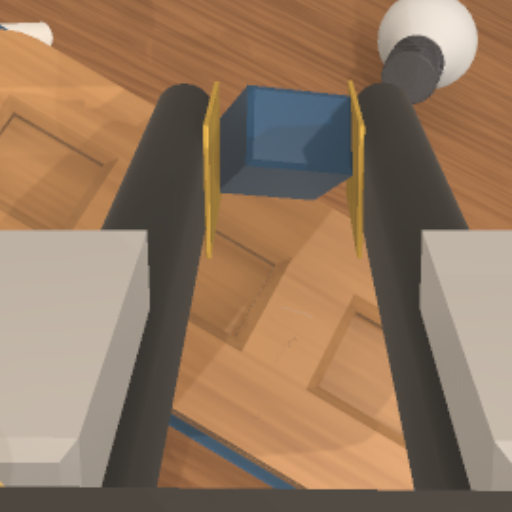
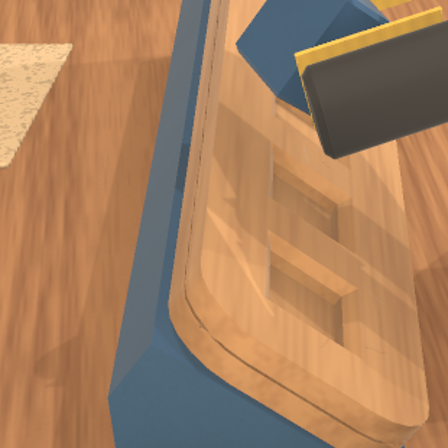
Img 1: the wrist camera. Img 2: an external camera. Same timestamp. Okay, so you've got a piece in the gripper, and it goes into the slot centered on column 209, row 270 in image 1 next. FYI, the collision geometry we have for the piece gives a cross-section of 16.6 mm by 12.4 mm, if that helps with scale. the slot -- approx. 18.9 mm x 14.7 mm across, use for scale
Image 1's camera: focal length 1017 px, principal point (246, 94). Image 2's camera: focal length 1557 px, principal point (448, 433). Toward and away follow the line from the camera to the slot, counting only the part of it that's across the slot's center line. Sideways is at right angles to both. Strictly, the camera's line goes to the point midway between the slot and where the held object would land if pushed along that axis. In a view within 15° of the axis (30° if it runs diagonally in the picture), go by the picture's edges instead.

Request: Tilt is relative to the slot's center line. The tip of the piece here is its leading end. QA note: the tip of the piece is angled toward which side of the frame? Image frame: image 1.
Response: Left
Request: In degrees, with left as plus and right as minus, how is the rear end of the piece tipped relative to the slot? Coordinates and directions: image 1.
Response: -8°
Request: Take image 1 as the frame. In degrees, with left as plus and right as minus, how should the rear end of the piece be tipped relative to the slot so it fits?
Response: +8°
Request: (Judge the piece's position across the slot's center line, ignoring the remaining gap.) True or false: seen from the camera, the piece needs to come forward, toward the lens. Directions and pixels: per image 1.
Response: True
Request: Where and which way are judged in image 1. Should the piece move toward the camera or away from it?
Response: toward
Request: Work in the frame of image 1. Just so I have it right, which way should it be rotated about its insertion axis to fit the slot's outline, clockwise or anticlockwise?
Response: Clockwise
